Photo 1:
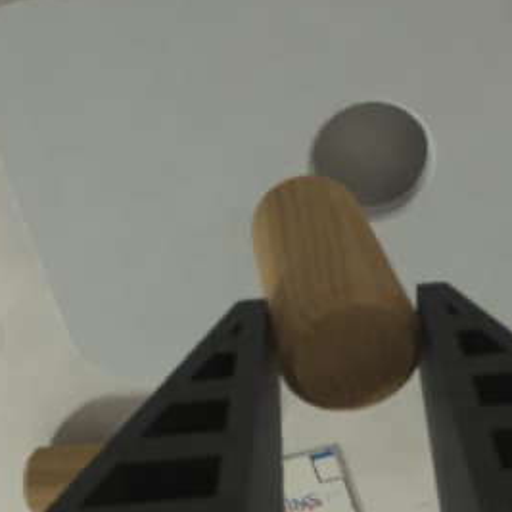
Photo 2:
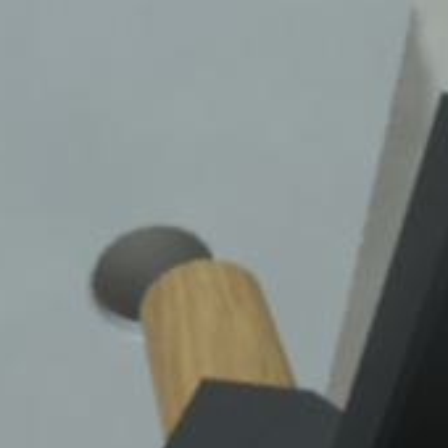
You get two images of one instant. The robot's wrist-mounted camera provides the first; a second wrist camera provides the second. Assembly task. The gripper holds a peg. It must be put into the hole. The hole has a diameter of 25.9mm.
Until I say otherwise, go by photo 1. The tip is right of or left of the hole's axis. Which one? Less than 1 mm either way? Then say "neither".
Left
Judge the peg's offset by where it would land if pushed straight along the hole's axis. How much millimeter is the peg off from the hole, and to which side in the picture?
14.4 mm to the left
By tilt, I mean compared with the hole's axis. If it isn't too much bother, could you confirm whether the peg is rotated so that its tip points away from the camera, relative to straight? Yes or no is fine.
Yes
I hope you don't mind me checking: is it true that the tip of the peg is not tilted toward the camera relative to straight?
Yes
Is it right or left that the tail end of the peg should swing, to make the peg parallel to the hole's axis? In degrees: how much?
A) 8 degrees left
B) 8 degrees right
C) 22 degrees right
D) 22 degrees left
A
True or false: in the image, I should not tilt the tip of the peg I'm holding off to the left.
True
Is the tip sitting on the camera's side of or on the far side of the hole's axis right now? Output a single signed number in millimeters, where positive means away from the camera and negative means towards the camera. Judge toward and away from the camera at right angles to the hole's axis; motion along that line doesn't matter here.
-1.9
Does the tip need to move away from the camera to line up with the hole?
Yes
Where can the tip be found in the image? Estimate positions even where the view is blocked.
(306, 225)
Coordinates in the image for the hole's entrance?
(372, 163)
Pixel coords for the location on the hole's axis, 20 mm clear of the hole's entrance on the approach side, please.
(380, 201)
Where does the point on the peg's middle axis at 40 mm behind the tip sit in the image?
(346, 337)
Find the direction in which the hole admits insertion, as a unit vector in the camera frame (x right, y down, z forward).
[-0.05, -0.56, 0.83]
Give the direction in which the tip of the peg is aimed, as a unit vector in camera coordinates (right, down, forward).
[-0.18, -0.52, 0.84]
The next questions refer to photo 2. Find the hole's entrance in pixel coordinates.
(156, 285)
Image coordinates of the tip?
(200, 302)
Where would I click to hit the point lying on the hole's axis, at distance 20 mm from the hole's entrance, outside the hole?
(170, 338)
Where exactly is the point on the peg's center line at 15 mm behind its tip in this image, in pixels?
(217, 363)
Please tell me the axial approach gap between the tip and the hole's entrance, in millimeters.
30.9 mm
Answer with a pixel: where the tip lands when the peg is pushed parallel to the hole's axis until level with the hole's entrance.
(173, 222)
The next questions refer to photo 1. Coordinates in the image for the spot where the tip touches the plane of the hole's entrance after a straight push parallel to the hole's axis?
(304, 162)
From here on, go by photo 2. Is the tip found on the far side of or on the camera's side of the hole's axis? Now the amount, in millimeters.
Camera's side, 12.8 mm
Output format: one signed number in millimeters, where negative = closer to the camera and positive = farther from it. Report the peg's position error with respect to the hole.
-12.8
